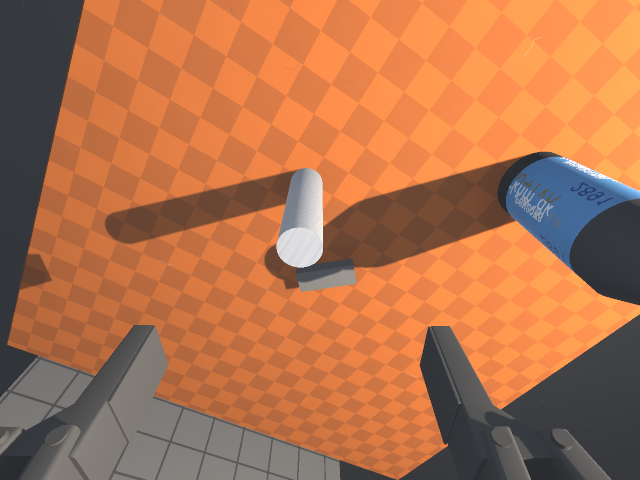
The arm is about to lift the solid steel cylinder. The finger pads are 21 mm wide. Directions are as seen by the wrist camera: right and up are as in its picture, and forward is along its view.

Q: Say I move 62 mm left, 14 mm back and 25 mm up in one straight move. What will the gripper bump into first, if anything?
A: Nothing
